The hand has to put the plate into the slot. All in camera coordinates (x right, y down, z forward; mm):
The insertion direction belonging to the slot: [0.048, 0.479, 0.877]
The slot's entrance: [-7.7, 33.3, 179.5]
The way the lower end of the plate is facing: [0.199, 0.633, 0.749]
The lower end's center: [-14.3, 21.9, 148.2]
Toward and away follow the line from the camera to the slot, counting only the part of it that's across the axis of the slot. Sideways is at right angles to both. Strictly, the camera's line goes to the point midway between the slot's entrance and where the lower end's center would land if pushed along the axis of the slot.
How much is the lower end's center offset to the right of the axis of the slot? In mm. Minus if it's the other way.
-6.3
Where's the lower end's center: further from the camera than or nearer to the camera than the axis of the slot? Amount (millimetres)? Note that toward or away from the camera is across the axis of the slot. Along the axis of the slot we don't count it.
nearer, 3.1 mm
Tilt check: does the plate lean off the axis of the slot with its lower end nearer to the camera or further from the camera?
nearer
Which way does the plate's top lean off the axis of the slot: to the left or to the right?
left
